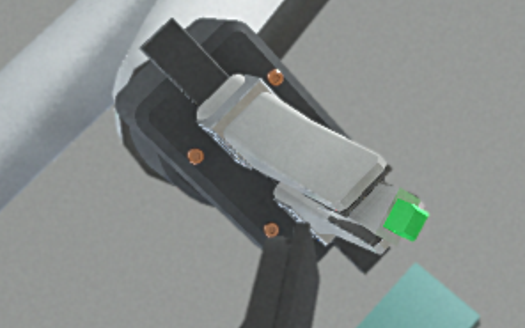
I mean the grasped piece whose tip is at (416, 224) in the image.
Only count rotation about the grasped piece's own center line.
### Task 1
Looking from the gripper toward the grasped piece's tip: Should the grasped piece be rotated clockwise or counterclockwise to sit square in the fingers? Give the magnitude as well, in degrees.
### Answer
Counterclockwise, 16°
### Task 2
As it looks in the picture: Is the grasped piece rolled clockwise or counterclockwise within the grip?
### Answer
Counterclockwise
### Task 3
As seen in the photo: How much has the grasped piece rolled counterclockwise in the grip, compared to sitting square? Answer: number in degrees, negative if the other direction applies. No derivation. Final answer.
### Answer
16
